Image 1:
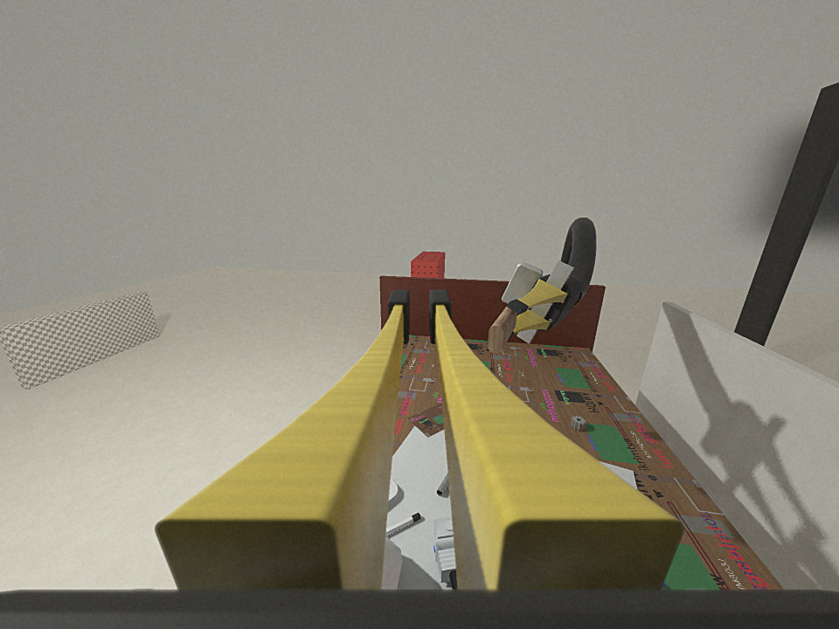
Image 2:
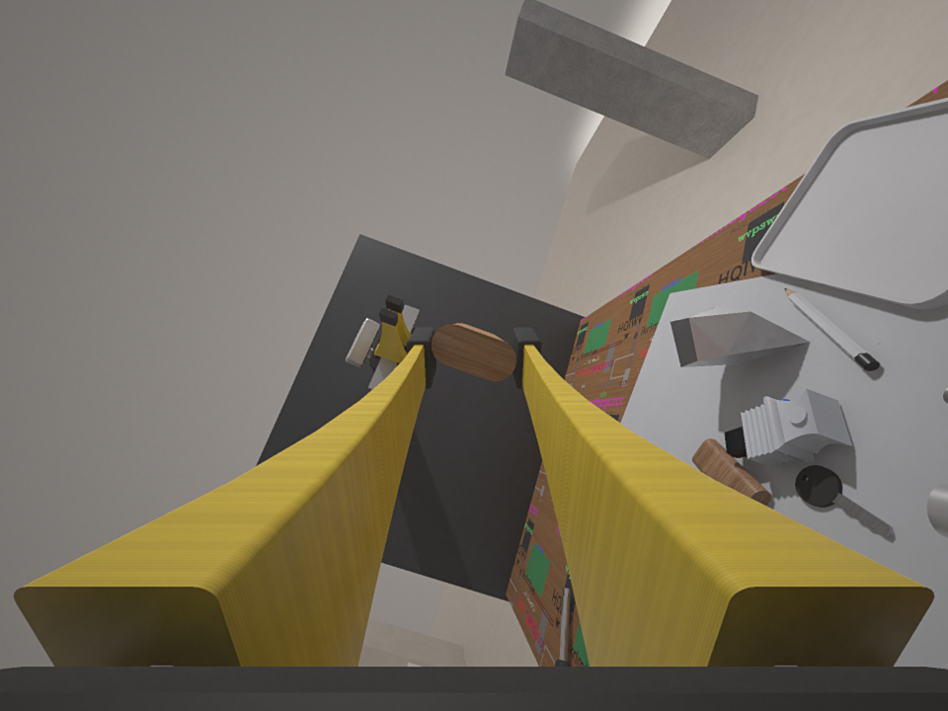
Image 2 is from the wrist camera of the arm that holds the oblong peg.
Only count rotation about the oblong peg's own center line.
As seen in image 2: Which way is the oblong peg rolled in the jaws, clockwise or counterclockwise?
clockwise

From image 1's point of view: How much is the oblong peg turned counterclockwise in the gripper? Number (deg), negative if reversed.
+20
